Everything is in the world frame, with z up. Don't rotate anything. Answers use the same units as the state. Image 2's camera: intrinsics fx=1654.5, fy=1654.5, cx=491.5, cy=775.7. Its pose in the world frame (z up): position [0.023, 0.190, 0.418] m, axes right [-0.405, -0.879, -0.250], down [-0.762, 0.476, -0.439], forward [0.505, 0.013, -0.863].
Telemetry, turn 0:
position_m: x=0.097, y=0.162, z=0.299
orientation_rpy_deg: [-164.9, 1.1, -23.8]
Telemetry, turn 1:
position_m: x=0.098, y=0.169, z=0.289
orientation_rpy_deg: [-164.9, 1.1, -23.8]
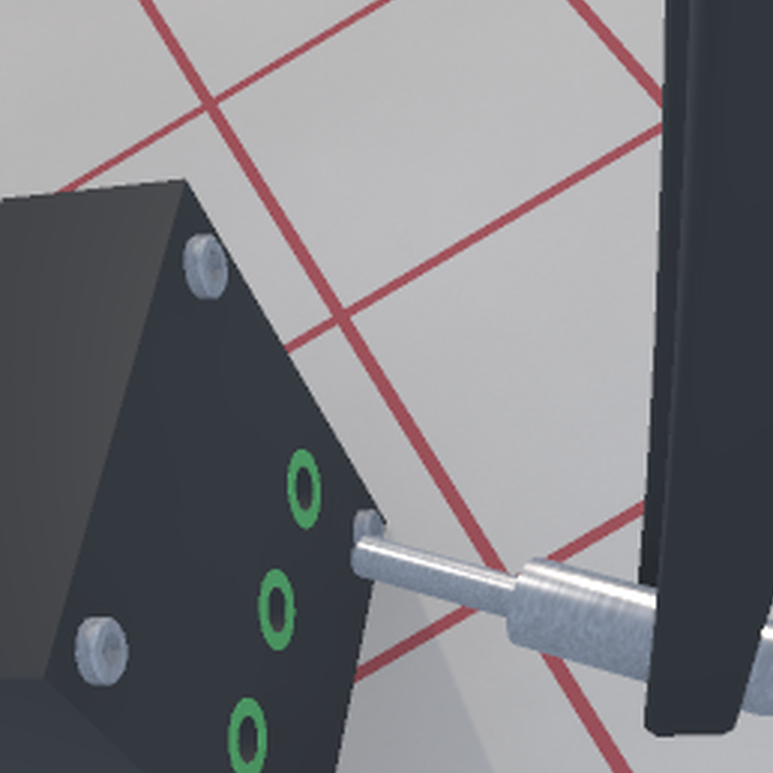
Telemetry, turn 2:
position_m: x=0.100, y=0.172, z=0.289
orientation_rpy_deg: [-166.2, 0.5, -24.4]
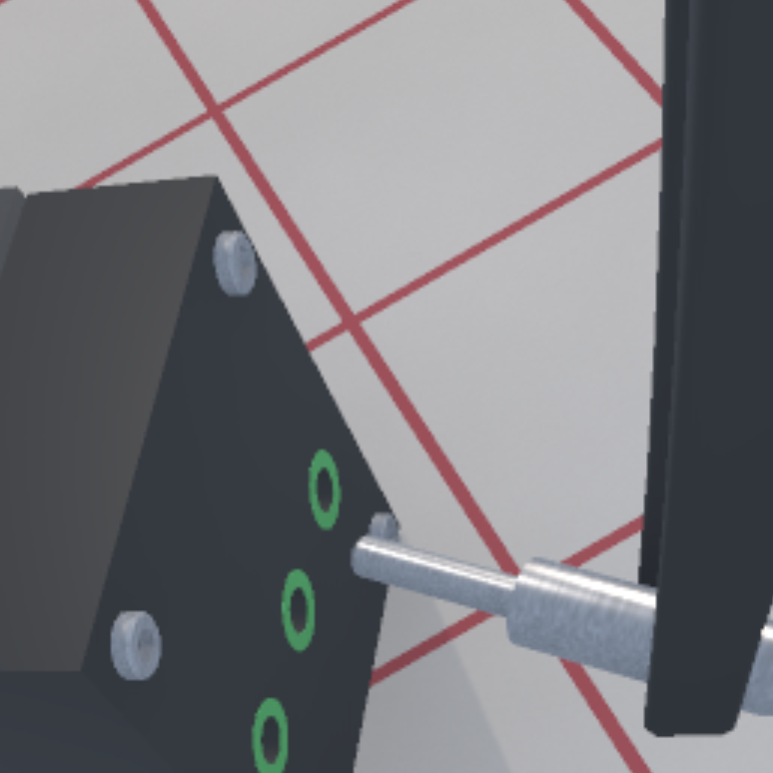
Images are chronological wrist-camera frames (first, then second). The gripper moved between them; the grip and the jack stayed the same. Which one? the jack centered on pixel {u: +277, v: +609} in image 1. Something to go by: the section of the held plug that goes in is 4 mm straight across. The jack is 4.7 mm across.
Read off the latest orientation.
[-166.2, 0.5, -24.4]
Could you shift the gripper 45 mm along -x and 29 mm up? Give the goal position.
x=0.055, y=0.172, z=0.318
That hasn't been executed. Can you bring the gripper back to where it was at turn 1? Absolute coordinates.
x=0.098, y=0.169, z=0.289
